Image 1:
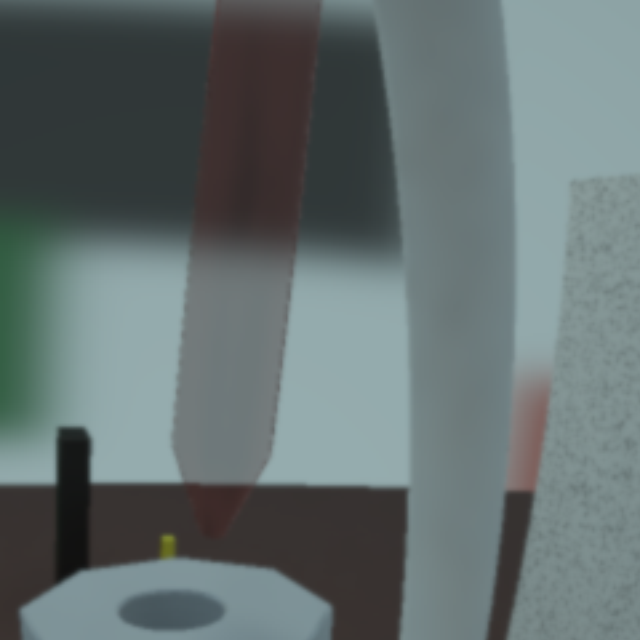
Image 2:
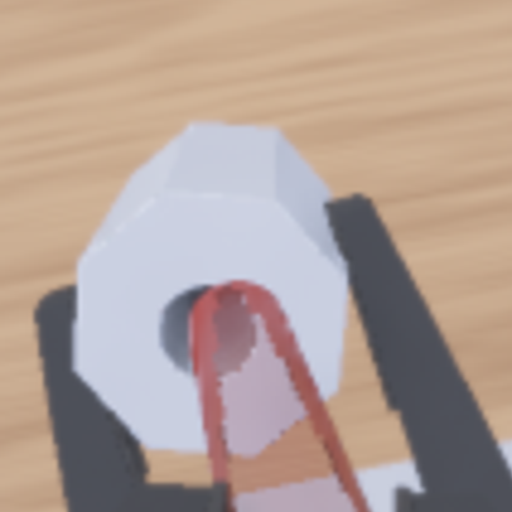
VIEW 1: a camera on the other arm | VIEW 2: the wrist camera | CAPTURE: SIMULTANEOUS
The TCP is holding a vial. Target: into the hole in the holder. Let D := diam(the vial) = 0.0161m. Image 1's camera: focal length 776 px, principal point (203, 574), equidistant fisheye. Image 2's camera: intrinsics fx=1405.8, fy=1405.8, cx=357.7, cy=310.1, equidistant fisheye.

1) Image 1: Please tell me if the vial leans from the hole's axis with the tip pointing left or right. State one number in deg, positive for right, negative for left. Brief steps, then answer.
Tip at (212, 534)
50 mm back along its center line: (245, 227)
If it were straight, that would be at (211, 226)
The difference has a component of 32.9 px right
At about 6.5 px/mm, that's 32.9 / 6.5 = 5.1 mm
Its rear end leans asin(5.1 / 50) = 6° that way, so its tip points left
Final answer: -6

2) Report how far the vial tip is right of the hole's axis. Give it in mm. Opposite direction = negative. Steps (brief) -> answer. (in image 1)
Tip at (212, 534), hole at (171, 608)
Gap along the axis ≈ 10.8 mm
Pushed straight in, it lands at (212, 594)
Its miss has a component of 40.8 px right
Scale that way ≈ 6.0 px/mm
Offset = 40.8 / 6.0 = 6.8 mm
Final answer: 6.8

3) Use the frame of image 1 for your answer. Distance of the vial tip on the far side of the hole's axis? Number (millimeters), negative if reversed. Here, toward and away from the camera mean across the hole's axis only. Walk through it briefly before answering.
Image 1: tip at (212, 534), hole at (171, 608)
Image 2: tip at (231, 306), hole at (207, 333)
Let g be the gap along the axis, d the offset away from image 1's camera, and s the offset to the right in image 1
s ≈ 6.8 mm
In image 1 it looks 12.2 mm out along the axis: 0.93 g + 0.37 d - 0.01 s = 12.2
In image 2 it looks -5.3 mm out along the axis: 0.28 g - 0.85 d - 0.46 s = -5.3
Solving: g = 10.8 mm, d = 6.1 mm
Final answer: 6.1

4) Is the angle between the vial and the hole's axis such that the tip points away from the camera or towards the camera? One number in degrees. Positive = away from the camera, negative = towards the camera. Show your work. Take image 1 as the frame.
If it were straight, the vial would be seen about 74° from end-on
It's seen about 72° from end-on
Its rear end leans 74 - 72 = 2° towards the camera, so its tip points away from the camera
Final answer: 2
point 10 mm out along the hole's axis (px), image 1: (170, 550)
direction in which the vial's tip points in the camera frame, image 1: [-0.10, 0.93, 0.36]
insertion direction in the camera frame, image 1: [0.00, 0.94, 0.33]
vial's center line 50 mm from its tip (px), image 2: (258, 400)
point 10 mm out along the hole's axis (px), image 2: (205, 349)
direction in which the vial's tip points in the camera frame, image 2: [-0.16, -0.26, 0.95]
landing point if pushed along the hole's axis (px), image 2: (233, 290)

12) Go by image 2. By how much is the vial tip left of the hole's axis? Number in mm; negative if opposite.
-3.3

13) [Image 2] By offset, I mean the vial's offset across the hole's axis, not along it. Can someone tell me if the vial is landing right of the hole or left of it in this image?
It's landing right of it.
